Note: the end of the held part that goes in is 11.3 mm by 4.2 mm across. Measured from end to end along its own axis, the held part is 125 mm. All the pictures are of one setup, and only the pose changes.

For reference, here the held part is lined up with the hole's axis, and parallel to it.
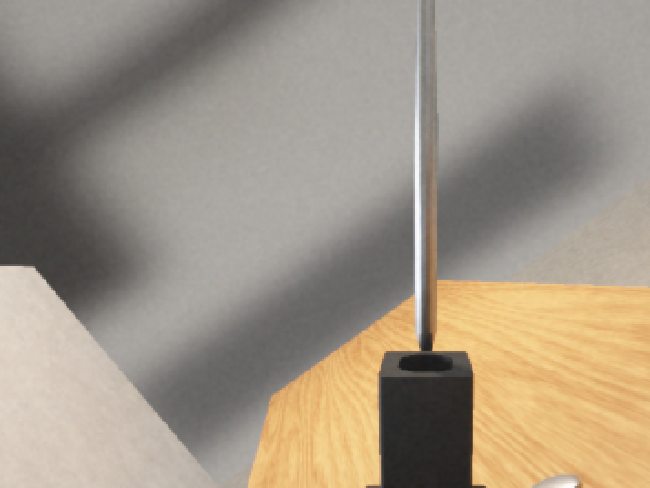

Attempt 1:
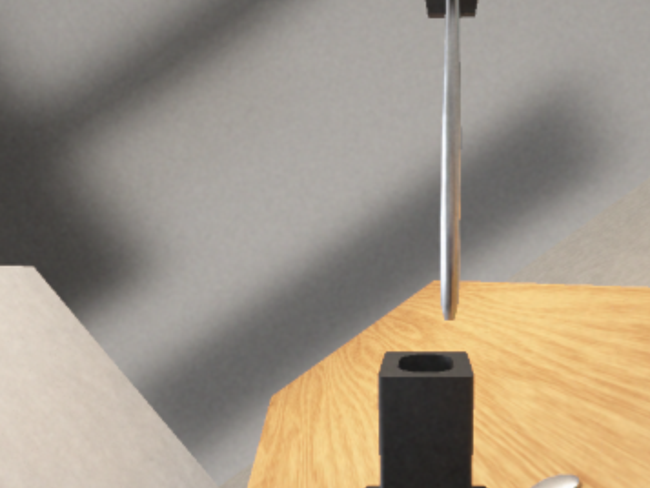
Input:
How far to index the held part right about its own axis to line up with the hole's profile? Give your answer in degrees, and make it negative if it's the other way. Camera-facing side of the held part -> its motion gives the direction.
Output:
+5
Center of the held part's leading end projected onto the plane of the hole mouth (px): (449, 337)
